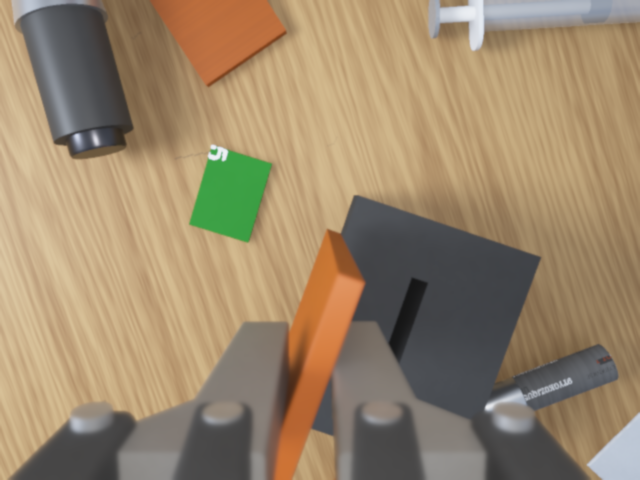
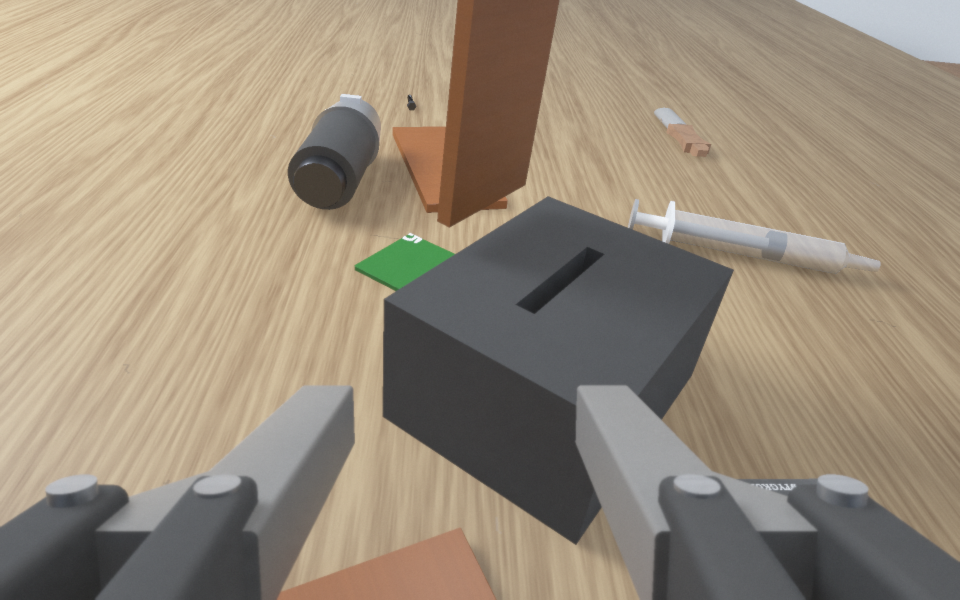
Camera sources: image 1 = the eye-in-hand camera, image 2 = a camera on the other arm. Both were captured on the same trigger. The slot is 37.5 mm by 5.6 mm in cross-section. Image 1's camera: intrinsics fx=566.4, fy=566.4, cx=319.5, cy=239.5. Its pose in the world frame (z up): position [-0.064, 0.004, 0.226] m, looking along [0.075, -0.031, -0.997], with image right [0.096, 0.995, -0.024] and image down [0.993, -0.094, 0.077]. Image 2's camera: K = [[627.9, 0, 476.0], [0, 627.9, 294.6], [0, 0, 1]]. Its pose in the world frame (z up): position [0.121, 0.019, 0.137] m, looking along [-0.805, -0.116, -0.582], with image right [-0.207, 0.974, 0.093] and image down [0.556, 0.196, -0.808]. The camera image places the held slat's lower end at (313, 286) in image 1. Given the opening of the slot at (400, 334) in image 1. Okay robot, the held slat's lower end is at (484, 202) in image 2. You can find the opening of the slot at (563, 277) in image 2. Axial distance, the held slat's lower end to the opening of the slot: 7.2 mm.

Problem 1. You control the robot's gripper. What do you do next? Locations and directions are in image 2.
Move the held slat 24.4 mm right and 21.2 mm toward the camera. Then slide it straight in.
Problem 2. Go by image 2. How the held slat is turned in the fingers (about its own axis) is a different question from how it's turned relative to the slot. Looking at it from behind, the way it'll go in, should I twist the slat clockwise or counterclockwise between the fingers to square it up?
counterclockwise
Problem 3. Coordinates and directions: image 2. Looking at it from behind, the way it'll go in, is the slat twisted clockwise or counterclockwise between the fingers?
clockwise
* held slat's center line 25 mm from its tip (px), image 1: (313, 303)
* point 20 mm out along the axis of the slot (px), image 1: (408, 352)
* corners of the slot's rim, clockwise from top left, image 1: (411, 277), (428, 282), (389, 391), (373, 386)
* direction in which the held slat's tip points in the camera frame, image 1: [-0.01, -0.10, 1.00]
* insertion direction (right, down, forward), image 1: [0.02, -0.08, 1.00]
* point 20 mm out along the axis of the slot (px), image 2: (577, 209)
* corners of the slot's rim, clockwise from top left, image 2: (515, 304), (587, 246), (604, 254), (534, 314)
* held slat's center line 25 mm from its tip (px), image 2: (496, 118)
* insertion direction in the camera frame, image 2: [-0.09, 0.81, 0.58]
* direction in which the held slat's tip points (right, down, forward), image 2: [-0.12, 0.79, 0.61]
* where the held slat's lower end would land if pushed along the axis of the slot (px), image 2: (481, 224)
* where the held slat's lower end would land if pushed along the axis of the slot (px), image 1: (314, 282)
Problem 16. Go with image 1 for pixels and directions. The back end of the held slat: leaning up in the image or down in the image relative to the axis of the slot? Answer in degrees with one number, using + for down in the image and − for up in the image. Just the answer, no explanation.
+1
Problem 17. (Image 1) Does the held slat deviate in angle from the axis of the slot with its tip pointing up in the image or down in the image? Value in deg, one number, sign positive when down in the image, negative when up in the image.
-1
